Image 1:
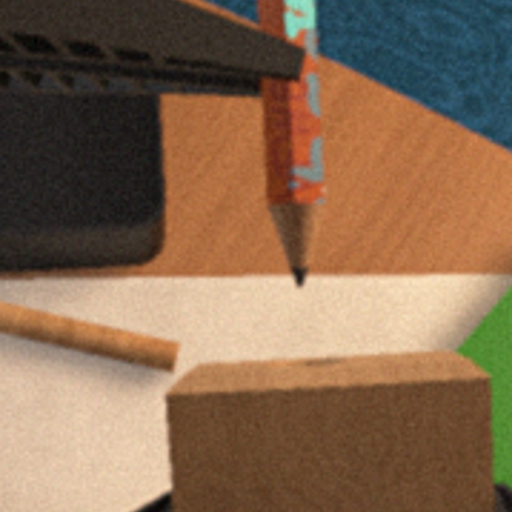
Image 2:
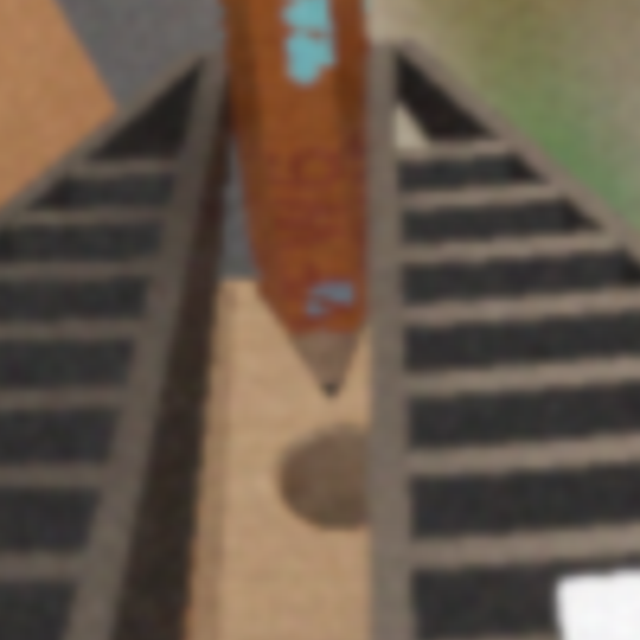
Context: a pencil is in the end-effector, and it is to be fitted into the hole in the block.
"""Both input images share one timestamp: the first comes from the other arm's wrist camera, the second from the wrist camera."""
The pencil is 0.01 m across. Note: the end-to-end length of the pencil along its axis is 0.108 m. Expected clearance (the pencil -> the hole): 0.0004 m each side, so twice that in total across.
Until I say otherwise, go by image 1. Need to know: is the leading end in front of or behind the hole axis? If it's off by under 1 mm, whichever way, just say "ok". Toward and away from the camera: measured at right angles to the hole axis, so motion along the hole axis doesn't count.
ok
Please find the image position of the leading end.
[300, 287]
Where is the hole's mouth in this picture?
[306, 362]
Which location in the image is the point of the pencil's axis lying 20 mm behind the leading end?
[293, 157]
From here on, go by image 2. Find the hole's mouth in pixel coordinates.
[341, 477]
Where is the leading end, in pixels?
[332, 395]
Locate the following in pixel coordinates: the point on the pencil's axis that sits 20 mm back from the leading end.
[314, 223]
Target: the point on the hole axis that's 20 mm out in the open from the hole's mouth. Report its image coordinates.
[325, 322]
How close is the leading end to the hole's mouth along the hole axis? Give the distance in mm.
11.4 mm
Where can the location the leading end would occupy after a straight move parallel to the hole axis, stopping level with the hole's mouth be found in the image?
[340, 479]
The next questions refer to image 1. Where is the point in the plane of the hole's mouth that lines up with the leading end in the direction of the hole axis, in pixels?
[304, 362]
